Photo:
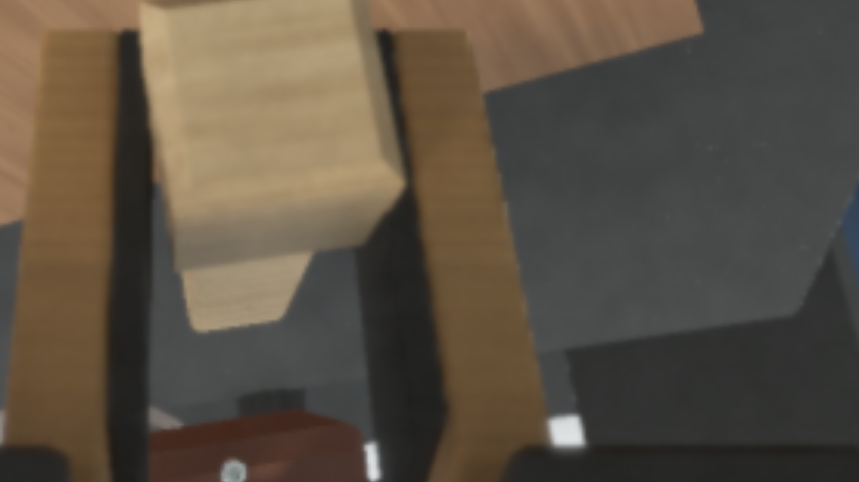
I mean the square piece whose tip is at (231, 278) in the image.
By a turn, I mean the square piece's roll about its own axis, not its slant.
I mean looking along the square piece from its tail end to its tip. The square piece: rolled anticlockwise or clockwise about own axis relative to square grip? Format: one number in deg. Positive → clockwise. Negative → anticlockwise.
-9

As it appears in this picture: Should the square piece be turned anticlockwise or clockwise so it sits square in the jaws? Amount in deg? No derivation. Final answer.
Clockwise, 9 degrees

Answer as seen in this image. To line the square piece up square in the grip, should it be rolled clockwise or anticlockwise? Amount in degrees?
Clockwise, 9 degrees
